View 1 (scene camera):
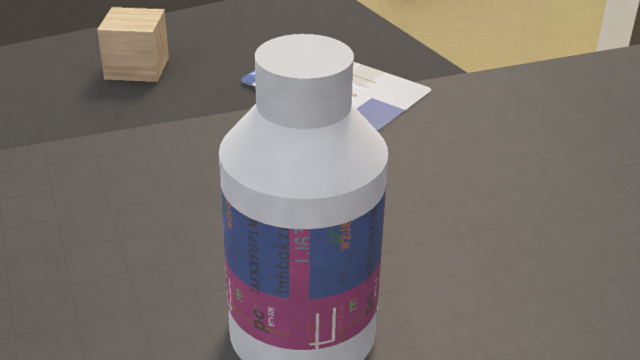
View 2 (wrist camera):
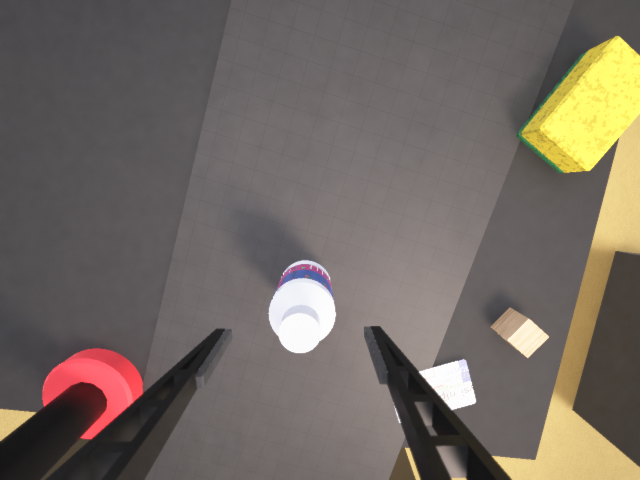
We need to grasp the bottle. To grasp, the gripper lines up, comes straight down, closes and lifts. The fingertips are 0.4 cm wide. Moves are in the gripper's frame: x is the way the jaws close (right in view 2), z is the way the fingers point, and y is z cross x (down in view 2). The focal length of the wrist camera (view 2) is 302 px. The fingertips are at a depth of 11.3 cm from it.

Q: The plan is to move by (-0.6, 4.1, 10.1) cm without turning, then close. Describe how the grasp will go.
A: It's held firmly, and lifts cleanly.

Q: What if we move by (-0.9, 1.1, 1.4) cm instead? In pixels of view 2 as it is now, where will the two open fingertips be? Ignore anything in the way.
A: (222, 343) and (337, 341)

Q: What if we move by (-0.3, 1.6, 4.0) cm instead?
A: (250, 326) and (345, 325)

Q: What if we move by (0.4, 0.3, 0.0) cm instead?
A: (242, 340) and (373, 338)

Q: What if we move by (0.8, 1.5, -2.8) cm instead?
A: (237, 424) and (406, 420)
